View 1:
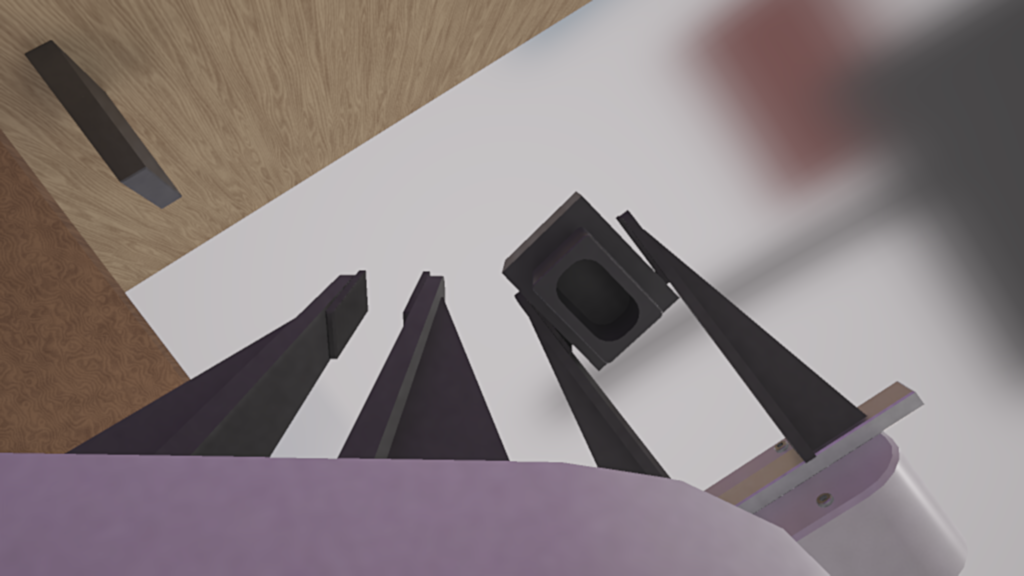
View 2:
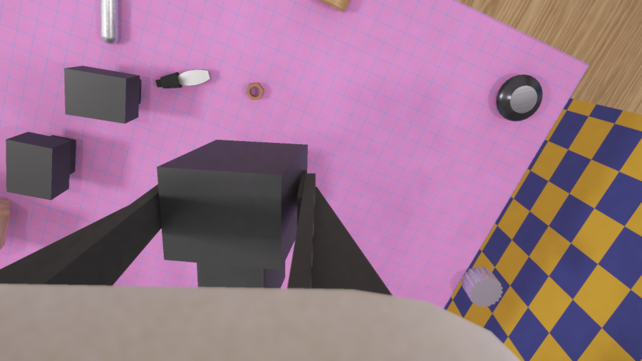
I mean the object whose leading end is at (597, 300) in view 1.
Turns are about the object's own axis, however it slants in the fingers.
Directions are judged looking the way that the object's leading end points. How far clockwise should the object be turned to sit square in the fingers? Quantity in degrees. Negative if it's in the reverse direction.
-6.7

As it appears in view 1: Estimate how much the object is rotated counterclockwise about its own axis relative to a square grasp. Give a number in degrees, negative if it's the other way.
6.7

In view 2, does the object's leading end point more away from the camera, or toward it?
away
